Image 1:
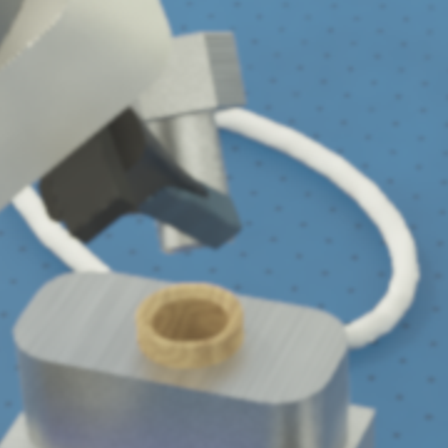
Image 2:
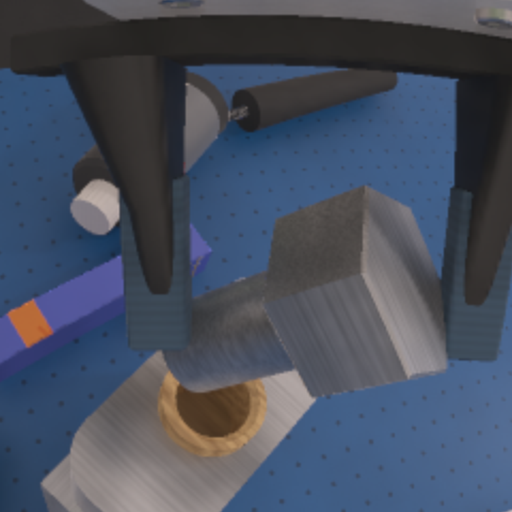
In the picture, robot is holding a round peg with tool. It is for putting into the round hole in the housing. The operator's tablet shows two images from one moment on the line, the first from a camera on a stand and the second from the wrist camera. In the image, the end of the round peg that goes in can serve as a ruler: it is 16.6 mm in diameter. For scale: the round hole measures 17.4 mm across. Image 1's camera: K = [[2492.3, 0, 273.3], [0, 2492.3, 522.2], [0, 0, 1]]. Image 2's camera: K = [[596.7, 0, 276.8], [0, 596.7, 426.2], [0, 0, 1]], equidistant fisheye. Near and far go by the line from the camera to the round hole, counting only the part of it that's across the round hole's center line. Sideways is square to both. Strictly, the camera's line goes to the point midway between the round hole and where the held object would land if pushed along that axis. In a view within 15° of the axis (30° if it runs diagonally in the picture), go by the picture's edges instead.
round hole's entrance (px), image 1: (189, 314)
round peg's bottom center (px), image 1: (200, 248)
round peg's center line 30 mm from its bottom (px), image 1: (173, 107)
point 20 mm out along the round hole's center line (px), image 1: (184, 239)
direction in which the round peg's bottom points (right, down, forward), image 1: [0.19, 0.98, 0.12]
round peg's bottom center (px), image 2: (188, 348)
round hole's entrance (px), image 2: (215, 397)
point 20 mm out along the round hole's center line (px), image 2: (239, 363)
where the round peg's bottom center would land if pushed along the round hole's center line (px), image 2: (167, 393)
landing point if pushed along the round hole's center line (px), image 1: (205, 341)

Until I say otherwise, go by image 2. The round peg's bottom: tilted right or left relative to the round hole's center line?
left

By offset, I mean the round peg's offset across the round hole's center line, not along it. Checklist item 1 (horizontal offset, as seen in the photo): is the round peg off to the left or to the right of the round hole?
Left

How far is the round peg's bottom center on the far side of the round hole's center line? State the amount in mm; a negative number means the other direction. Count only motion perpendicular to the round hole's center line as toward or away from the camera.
-4.9

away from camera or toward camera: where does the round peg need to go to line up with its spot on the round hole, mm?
away from camera, 4.9 mm
